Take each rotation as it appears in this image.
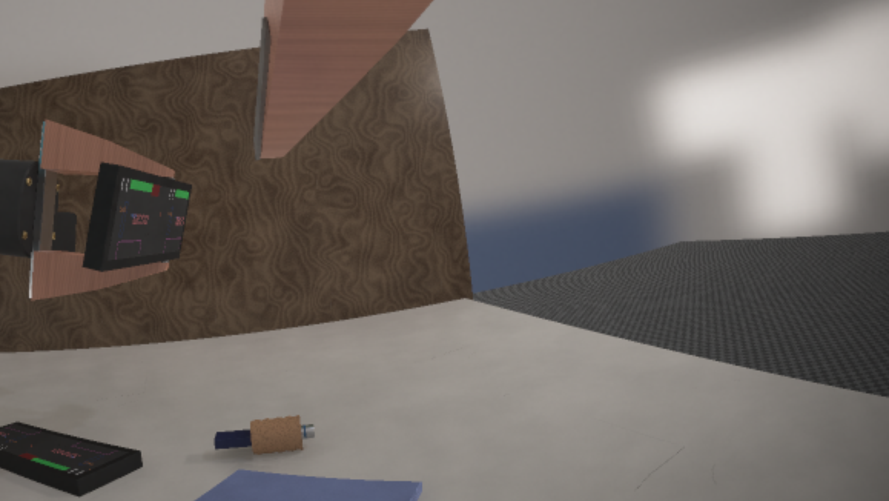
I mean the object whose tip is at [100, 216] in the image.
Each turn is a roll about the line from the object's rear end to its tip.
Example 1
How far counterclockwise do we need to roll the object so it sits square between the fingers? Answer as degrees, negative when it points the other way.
6.8

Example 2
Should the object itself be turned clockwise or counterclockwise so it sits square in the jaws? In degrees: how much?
counterclockwise, 6.8°

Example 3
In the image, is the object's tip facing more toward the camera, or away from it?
toward
